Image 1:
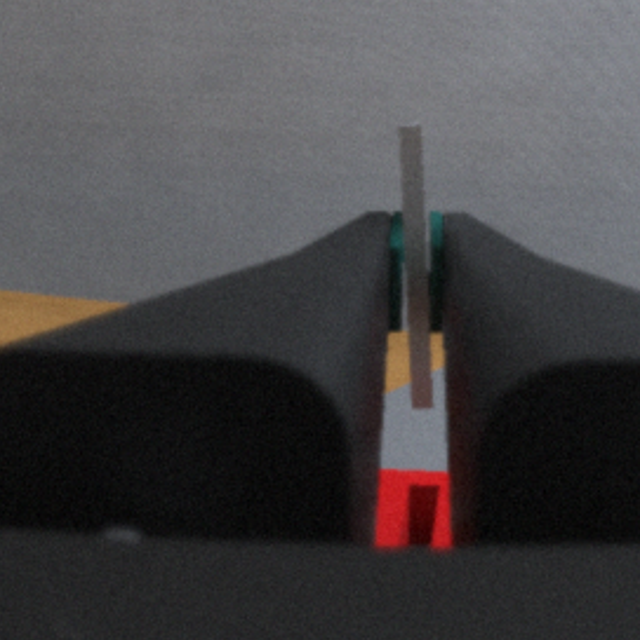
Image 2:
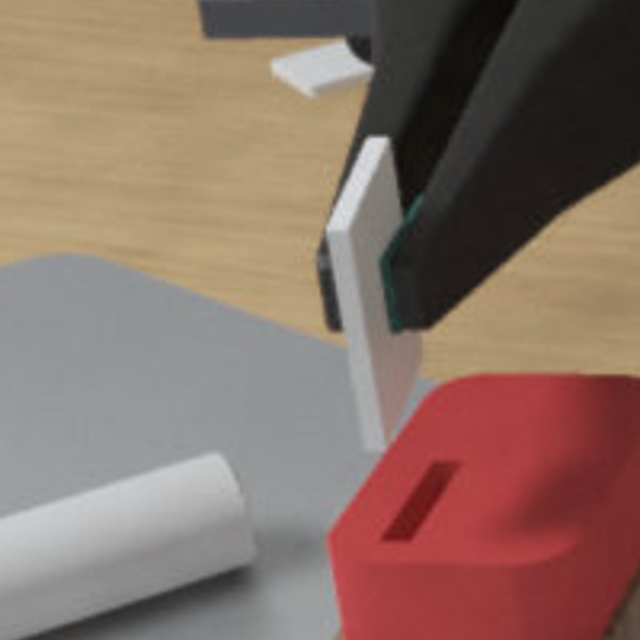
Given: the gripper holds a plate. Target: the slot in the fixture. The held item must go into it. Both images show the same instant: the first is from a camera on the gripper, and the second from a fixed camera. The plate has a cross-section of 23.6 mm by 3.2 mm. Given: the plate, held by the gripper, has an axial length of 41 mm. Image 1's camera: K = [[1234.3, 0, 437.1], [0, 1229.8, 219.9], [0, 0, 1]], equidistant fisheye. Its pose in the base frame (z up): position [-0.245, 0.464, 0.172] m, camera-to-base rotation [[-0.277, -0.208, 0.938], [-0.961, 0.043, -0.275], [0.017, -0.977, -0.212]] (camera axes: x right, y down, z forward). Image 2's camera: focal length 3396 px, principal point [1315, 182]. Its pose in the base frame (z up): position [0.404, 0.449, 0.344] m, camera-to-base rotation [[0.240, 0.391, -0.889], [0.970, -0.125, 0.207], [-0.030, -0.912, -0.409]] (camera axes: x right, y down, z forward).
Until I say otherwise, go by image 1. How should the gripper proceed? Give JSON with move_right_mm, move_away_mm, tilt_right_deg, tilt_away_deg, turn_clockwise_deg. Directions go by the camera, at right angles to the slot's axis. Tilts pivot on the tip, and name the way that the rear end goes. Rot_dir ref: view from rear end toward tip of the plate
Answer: {"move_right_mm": -0.3, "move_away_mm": -4.0, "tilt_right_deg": 3, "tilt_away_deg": -10, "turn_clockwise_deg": 4}
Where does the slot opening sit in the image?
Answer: [418, 518]
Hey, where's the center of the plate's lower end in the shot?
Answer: [422, 394]
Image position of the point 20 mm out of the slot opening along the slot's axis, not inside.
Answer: [420, 398]
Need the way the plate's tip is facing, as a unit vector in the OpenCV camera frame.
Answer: [0.04, 1.00, 0.03]
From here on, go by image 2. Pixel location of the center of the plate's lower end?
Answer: [395, 403]
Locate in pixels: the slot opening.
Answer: [422, 500]
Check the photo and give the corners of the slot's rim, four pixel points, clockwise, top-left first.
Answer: [433, 460], [464, 461], [410, 542], [377, 542]
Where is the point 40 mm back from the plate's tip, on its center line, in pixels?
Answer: [359, 186]
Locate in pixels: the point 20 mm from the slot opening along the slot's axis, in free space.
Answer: [404, 386]
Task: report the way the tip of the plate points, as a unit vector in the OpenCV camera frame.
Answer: [-0.02, 0.82, 0.57]
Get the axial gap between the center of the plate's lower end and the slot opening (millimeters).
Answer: 19.2 mm
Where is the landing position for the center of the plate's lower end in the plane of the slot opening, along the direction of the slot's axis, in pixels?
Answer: [412, 513]
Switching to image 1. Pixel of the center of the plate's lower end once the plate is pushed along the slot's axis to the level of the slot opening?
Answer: [421, 507]
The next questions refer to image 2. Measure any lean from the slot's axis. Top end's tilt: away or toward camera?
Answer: toward
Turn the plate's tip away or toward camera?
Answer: toward
